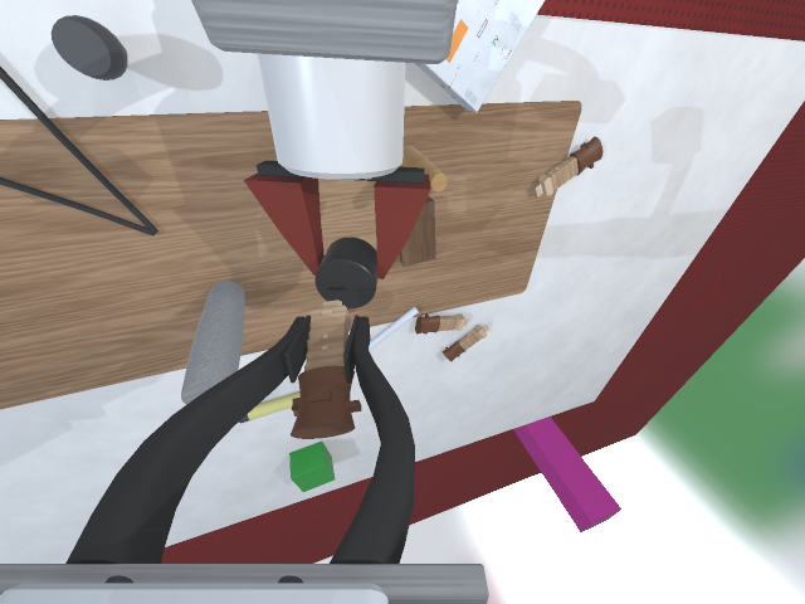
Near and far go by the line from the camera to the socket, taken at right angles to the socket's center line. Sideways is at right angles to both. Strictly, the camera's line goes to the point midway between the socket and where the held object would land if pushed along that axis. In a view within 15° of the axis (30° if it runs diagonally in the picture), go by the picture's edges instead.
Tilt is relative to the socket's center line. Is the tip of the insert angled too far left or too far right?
Too far left
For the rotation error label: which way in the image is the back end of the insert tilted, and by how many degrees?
Right, 11°
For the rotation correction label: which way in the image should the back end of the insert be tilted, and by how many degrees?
Left, 11°
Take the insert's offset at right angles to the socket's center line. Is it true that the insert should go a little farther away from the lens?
Yes
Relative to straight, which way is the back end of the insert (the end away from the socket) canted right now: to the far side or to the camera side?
Far side
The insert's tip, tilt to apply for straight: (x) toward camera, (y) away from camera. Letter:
y
